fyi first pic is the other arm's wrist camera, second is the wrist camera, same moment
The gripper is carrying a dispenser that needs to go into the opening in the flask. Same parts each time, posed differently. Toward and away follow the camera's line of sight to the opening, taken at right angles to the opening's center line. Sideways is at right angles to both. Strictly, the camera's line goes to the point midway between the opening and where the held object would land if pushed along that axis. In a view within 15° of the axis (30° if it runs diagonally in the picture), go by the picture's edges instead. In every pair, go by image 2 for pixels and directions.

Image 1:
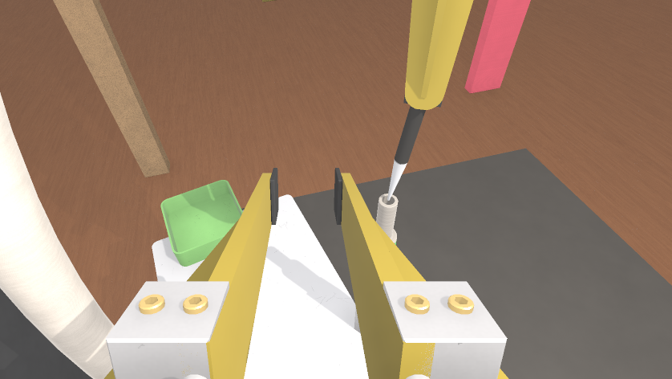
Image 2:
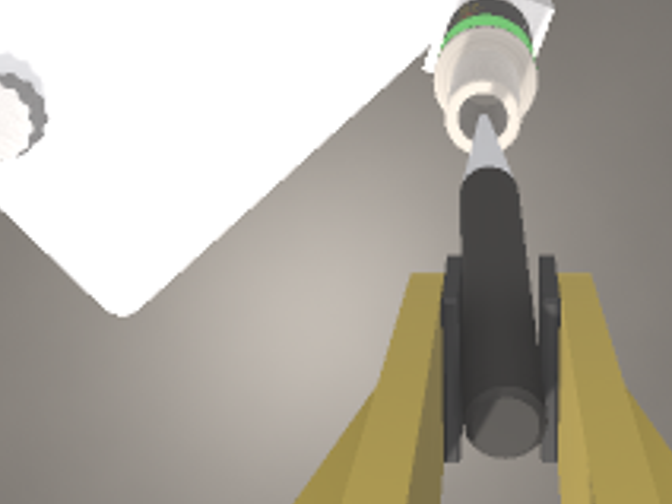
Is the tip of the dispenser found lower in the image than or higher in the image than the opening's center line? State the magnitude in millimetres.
0 mm

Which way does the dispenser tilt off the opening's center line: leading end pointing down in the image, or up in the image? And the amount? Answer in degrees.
up, 7°

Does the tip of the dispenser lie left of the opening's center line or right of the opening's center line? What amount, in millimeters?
0 mm
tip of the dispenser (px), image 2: [483, 118]
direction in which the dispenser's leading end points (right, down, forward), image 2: [-0.03, -0.46, 0.89]

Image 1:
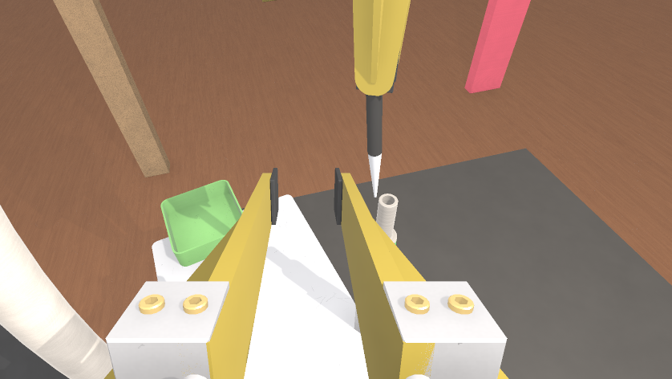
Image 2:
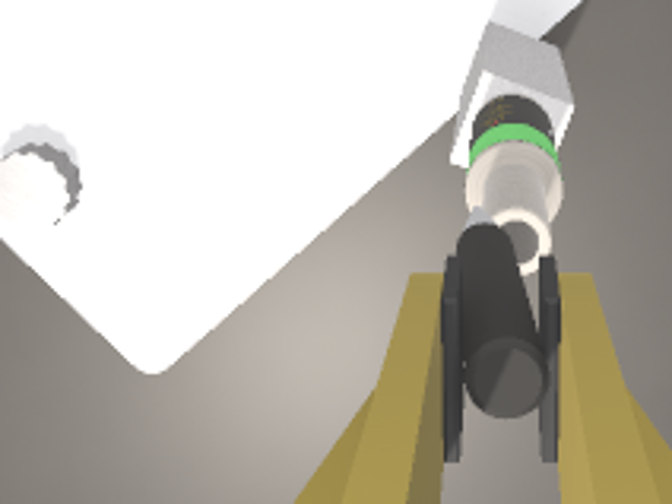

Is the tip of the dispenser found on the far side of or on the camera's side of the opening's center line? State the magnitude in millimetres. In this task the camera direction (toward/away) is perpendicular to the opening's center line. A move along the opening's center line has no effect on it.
camera's side, 9 mm

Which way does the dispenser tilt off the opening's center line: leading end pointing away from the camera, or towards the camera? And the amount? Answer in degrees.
away, 5°

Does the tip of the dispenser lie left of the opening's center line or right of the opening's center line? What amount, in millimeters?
left, 8 mm
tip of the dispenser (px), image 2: [477, 210]
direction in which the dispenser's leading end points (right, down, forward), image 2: [-0.05, -0.26, 0.96]

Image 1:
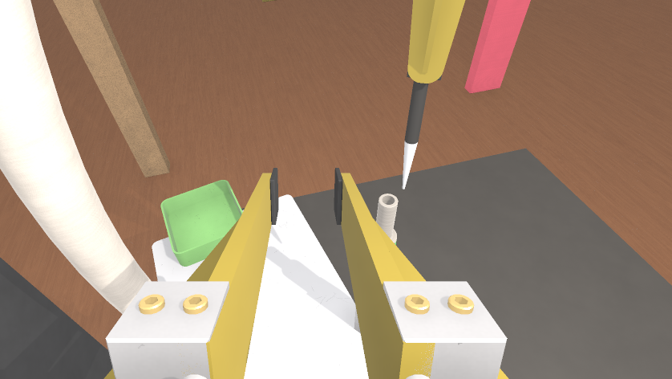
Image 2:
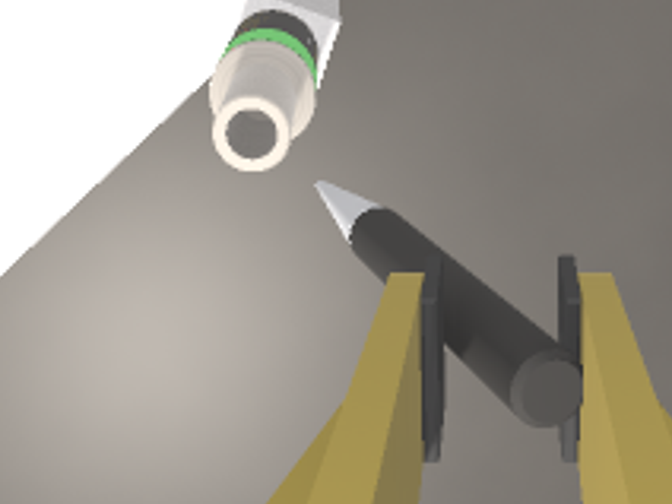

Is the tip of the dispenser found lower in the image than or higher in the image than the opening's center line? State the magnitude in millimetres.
lower, 10 mm

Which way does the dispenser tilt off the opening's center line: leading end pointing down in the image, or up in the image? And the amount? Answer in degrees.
down, 1°

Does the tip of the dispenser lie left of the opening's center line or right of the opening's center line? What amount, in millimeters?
right, 13 mm
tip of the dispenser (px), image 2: [320, 184]
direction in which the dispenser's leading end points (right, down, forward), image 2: [-0.35, -0.31, 0.88]

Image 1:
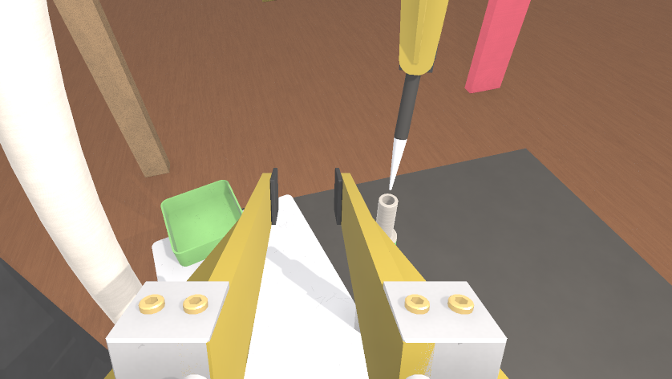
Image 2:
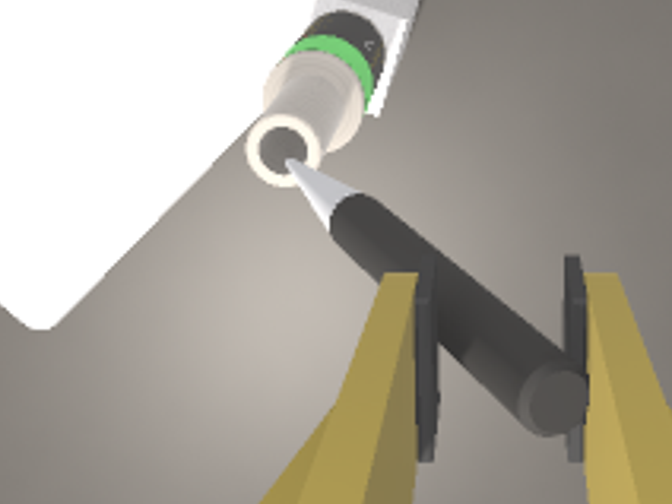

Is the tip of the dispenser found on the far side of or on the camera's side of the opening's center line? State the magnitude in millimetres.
camera's side, 1 mm

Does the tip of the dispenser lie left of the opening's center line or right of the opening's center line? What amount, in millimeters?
right, 2 mm
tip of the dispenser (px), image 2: [289, 162]
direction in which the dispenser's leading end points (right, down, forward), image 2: [-0.40, -0.35, 0.84]

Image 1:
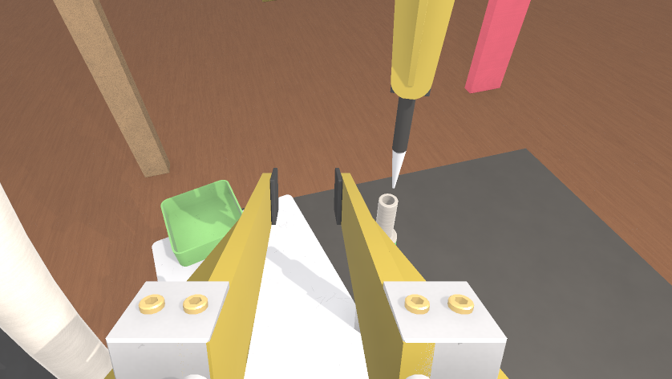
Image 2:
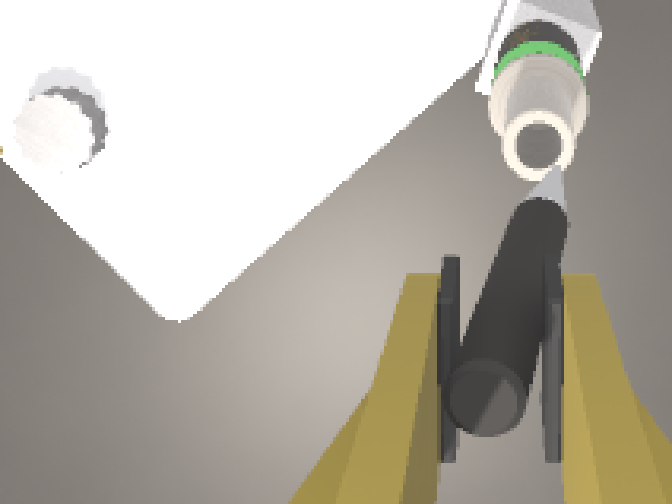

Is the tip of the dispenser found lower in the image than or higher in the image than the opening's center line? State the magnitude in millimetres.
lower, 2 mm

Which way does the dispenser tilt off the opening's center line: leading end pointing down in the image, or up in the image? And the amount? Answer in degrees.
0°

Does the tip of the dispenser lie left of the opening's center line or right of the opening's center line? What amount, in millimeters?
right, 4 mm
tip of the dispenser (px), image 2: [557, 168]
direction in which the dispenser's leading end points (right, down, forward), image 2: [0.11, -0.35, 0.93]
